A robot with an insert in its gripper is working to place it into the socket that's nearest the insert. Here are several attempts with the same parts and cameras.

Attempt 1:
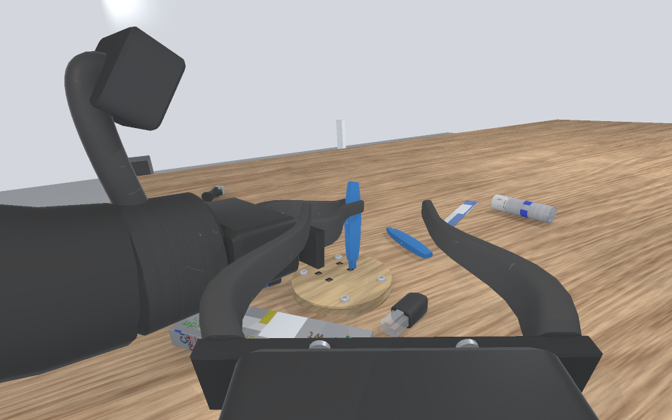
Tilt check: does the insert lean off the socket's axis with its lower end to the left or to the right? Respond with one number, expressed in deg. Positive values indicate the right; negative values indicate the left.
-3
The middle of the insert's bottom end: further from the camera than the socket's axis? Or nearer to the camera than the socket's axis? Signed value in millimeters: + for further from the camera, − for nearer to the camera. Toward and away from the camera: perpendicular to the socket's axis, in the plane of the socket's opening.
-2.0
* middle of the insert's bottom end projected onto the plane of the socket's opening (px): (352, 270)

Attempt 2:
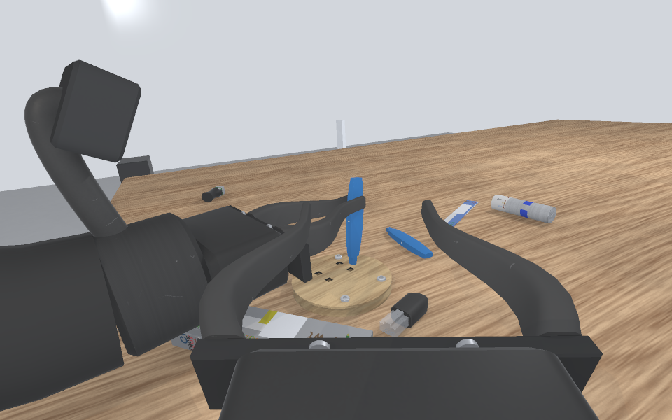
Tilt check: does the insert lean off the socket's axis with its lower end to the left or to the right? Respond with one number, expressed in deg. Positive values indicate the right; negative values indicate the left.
-5
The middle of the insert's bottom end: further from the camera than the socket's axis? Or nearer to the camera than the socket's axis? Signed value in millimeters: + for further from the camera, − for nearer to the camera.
2.8
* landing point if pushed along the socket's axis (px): (353, 267)

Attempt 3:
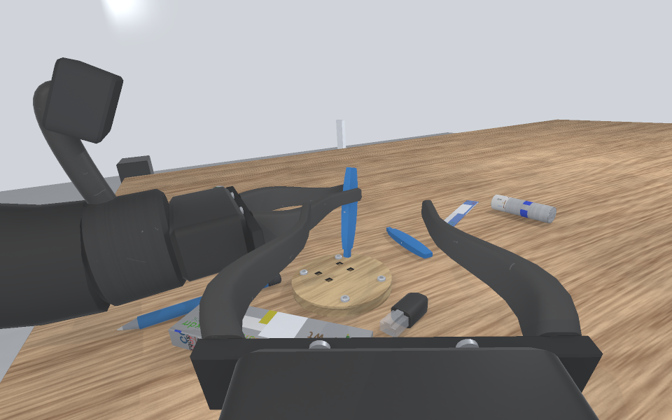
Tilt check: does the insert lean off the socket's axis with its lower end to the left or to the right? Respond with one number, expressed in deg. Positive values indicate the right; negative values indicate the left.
-6
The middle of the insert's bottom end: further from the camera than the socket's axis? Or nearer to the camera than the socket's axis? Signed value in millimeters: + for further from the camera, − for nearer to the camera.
-1.6
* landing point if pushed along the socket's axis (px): (347, 270)

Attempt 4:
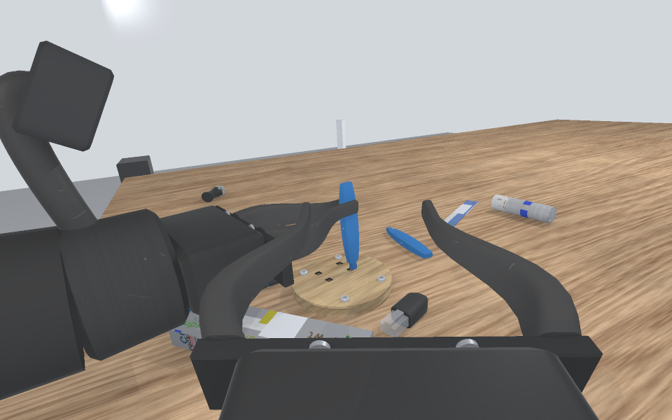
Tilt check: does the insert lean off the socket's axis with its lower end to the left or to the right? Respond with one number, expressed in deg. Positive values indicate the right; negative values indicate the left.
2
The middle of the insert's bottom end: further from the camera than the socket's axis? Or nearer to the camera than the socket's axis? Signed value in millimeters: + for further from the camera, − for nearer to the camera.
-2.5
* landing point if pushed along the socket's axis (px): (353, 270)

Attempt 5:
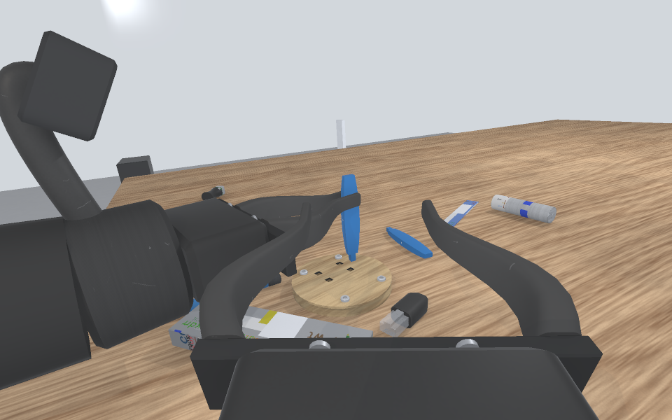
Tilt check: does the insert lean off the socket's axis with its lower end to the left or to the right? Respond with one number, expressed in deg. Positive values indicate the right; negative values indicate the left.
0
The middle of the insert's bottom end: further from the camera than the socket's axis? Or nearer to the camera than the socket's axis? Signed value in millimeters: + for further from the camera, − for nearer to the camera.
2.6
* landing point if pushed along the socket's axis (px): (352, 267)

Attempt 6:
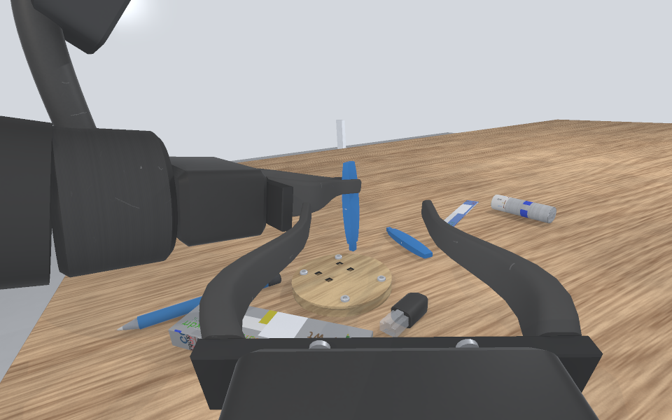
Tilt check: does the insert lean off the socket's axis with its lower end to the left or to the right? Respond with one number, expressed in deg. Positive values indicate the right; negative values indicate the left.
0
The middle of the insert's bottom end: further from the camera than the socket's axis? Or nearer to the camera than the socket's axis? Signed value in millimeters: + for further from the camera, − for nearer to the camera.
0.4
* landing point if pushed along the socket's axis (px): (353, 269)

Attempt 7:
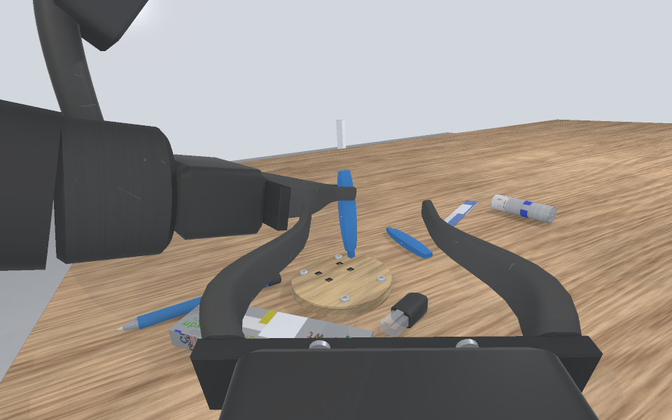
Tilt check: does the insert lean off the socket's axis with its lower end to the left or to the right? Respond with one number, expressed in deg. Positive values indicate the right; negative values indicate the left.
2
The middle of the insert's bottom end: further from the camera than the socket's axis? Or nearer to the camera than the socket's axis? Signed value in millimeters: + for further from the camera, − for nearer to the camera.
1.9
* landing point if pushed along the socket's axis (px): (351, 268)

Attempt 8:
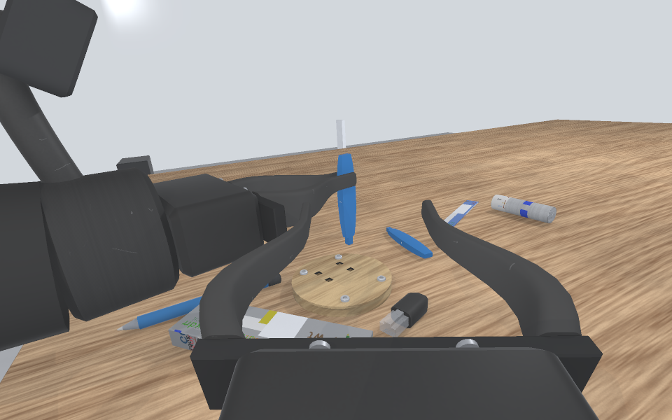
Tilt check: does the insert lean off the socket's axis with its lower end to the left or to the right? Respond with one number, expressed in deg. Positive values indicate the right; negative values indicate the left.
0
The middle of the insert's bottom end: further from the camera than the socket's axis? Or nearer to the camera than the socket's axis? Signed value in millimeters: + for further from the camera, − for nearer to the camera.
0.0
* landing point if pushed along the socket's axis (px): (350, 269)
